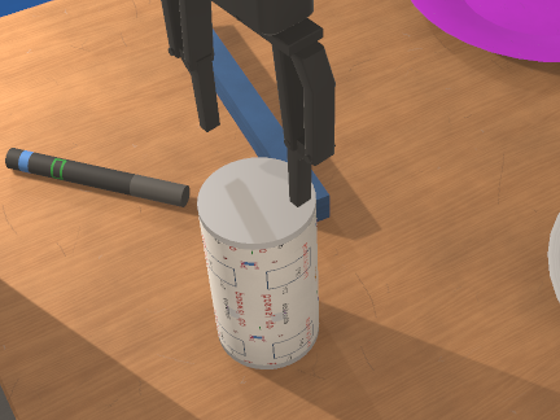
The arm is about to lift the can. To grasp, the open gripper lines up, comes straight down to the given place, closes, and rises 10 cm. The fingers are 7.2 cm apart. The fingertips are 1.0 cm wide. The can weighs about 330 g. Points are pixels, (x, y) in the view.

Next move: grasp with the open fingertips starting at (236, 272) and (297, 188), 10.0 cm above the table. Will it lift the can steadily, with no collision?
Yes.
